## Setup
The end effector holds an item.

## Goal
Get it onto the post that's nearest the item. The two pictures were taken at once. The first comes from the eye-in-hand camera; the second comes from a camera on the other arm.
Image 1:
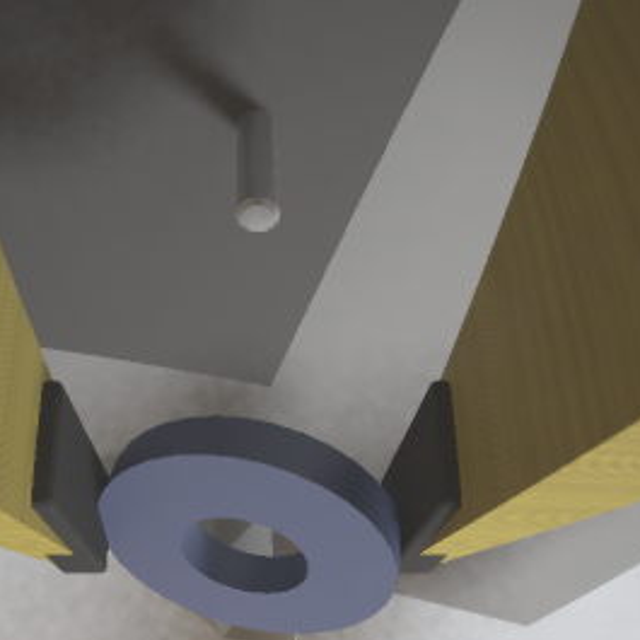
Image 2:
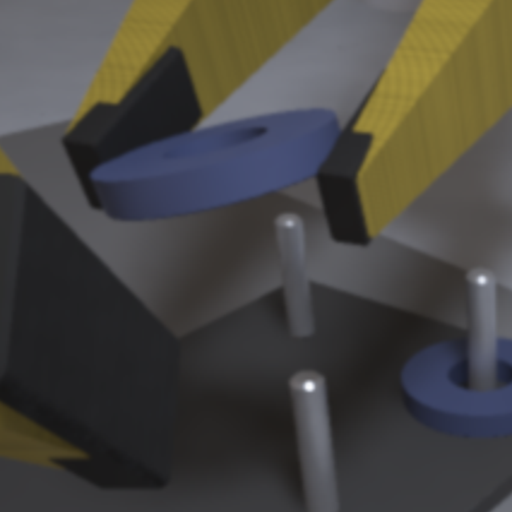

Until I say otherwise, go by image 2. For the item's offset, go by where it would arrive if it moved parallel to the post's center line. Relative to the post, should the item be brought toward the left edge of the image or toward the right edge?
It should be brought toward the right edge.

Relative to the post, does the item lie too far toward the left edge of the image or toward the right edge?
It lies too far toward the left edge.

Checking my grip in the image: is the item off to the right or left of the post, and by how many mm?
Left, 10 mm

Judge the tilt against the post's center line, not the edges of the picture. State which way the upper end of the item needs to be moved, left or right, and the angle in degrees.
Right, 10.5 degrees

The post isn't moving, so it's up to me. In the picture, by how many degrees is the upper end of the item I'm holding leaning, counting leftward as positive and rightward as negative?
10.5°

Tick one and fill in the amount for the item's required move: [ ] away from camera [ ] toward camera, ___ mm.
Away from camera, 15 mm

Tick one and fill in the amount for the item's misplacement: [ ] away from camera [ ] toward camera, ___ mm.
Toward camera, 15 mm

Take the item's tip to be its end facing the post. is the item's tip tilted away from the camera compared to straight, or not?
no
